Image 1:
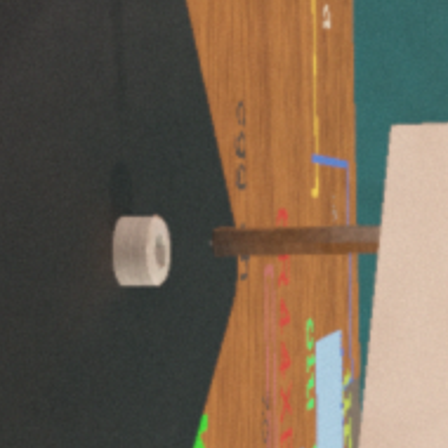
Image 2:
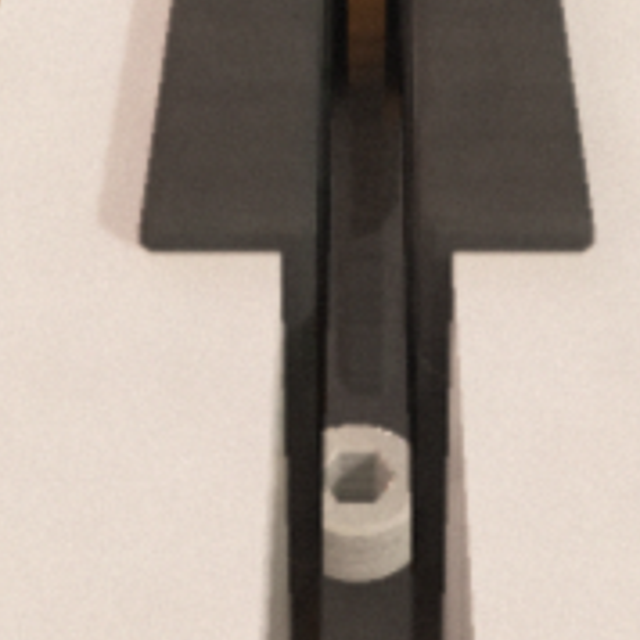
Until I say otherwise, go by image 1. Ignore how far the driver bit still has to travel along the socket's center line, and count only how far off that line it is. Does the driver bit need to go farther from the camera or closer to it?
Closer to the camera, by 2.1 mm.
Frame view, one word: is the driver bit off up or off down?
up
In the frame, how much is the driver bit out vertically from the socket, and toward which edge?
0.9 mm, toward the top edge
